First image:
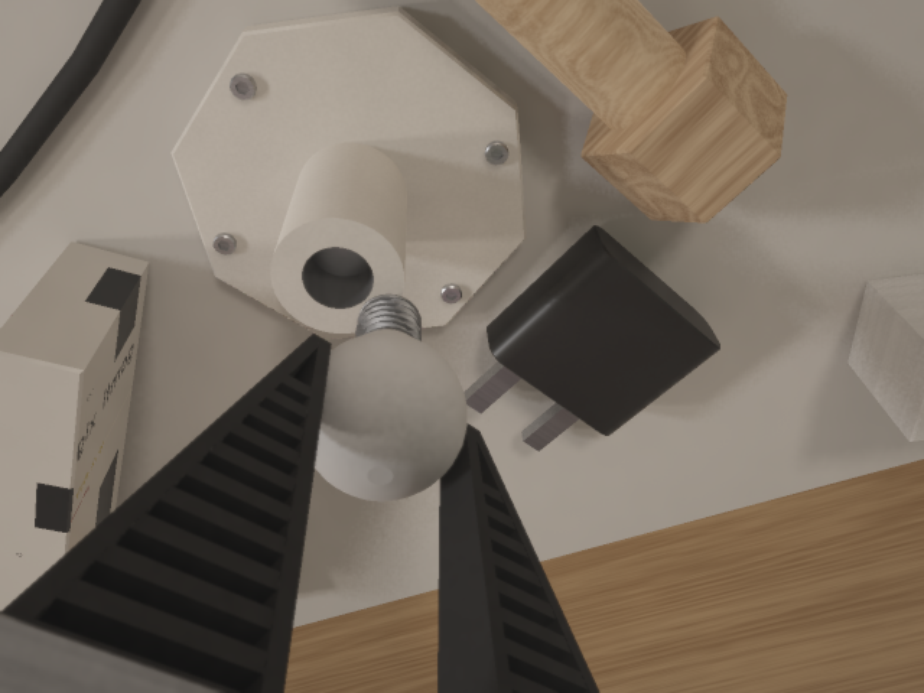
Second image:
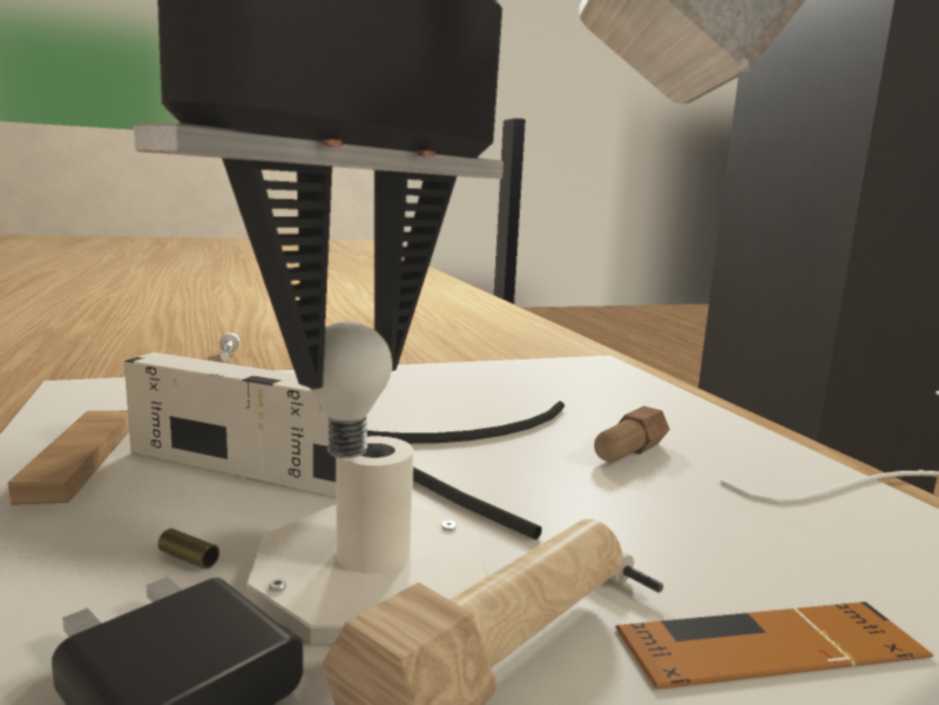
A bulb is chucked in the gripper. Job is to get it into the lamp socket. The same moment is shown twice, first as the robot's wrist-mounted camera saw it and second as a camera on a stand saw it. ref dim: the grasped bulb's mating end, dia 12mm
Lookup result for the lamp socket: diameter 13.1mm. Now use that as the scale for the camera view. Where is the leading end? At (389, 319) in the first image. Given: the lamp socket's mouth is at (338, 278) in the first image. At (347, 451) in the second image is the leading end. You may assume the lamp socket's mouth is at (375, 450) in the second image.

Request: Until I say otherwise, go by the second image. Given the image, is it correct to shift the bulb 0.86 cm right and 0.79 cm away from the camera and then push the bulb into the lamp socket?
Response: Yes. It's already straight, so go ahead.
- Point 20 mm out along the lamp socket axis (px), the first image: (327, 342)
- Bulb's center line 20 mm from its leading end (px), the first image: (385, 386)
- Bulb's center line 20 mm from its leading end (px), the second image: (347, 388)
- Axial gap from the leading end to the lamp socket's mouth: 0.29 cm
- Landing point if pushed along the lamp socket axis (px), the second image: (347, 460)
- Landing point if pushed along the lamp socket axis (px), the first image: (390, 311)
